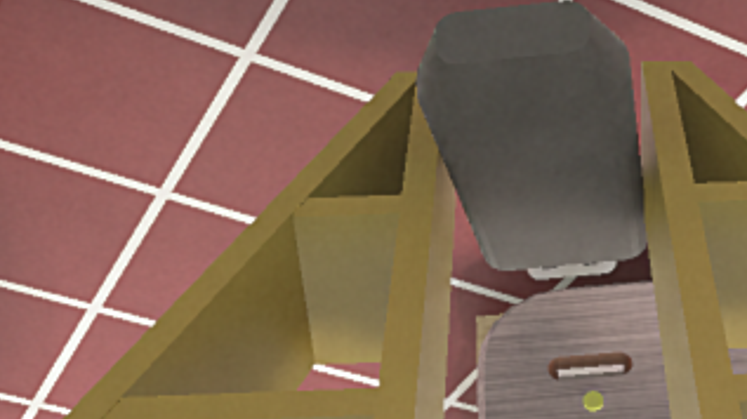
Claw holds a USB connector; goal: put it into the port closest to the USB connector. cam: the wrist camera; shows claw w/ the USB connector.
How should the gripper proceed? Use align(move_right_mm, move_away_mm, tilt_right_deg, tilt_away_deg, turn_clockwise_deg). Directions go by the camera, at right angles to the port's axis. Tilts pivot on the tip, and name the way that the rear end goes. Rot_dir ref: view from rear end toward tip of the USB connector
align(0.9, 0.3, 3, 17, -1)
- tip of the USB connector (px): (571, 264)
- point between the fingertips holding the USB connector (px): (545, 133)
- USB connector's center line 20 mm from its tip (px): (550, 179)
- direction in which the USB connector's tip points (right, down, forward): [0.10, 0.42, 0.90]
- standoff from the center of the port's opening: 17.7 mm
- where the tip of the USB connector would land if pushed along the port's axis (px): (581, 369)
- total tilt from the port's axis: 17°
